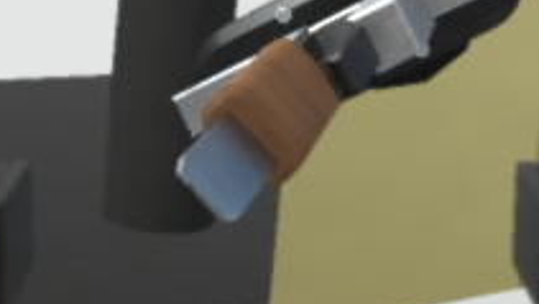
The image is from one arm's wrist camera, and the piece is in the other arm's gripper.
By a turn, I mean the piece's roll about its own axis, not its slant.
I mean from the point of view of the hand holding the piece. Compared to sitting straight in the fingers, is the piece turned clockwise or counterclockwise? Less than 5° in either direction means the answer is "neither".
Clockwise
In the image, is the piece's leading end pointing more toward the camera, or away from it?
Toward
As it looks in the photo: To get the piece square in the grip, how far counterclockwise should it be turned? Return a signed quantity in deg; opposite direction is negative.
-17
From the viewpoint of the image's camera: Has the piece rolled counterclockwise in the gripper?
Yes
